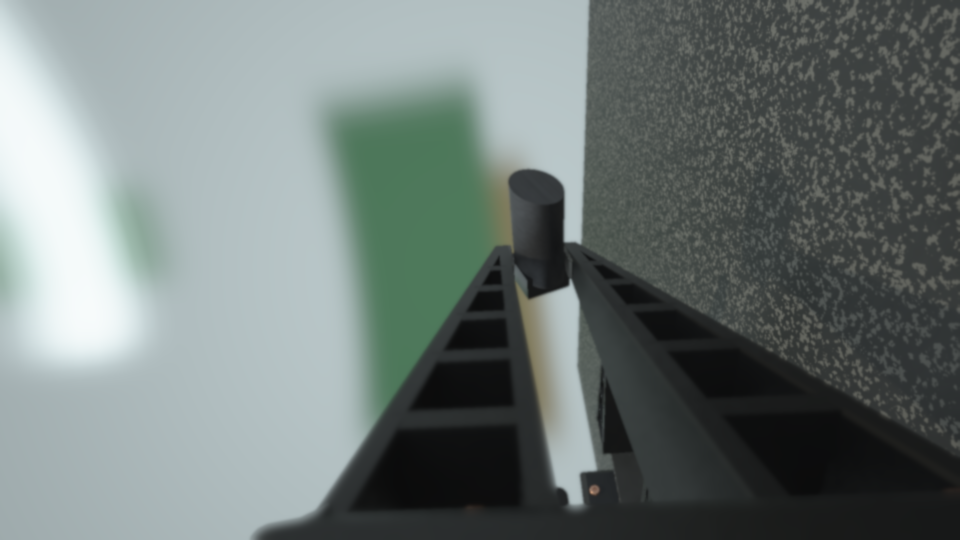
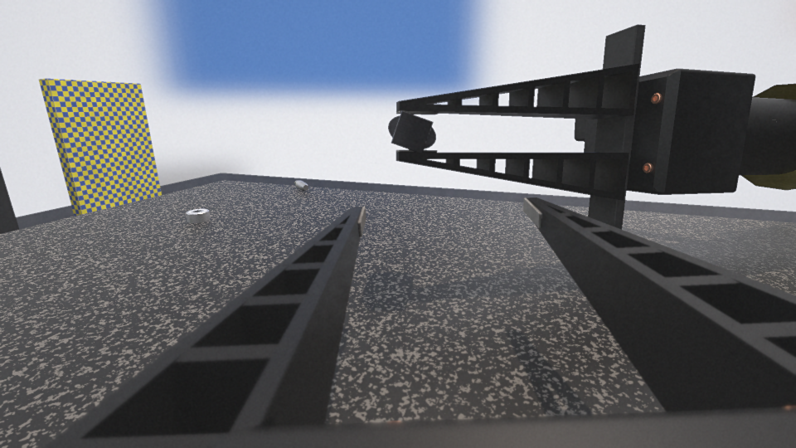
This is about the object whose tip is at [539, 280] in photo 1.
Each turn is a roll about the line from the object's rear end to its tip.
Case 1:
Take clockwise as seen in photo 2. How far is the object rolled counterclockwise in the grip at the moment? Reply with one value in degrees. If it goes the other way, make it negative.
-19
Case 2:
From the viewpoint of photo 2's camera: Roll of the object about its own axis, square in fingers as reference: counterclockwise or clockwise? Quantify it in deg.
19° clockwise
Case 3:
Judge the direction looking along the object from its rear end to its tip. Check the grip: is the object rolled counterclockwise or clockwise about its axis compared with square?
Counterclockwise
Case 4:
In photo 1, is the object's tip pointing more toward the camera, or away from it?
Away
